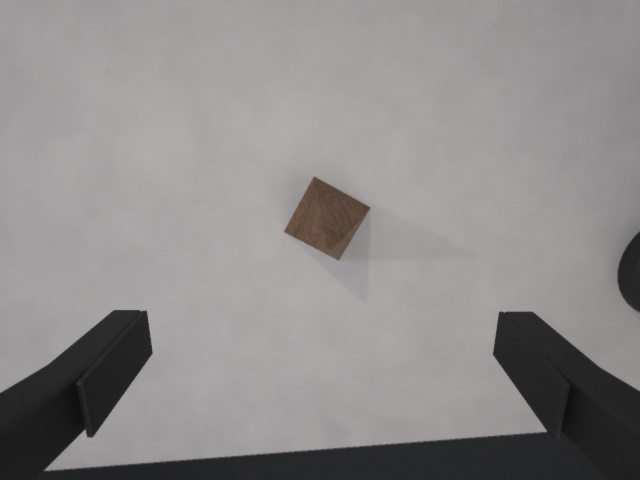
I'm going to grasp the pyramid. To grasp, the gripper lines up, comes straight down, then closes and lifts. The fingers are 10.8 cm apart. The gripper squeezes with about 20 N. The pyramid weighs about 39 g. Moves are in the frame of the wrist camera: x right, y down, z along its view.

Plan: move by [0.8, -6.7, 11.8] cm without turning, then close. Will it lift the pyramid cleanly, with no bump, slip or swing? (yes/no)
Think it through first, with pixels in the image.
Open fingertips: [244, 177] and [424, 177]
Their height above the table: 5.6 cm
Way in: clear.
Between the pads: nothing. They close 2.4 cm to the side of it.
Answer: no

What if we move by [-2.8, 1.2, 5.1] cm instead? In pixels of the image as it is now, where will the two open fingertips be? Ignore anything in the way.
[135, 332] and [382, 332]

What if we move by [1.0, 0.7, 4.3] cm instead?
[216, 324] and [475, 325]

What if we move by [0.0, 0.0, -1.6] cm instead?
[126, 344] and [520, 346]

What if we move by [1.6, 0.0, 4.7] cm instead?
[233, 306] and [485, 307]
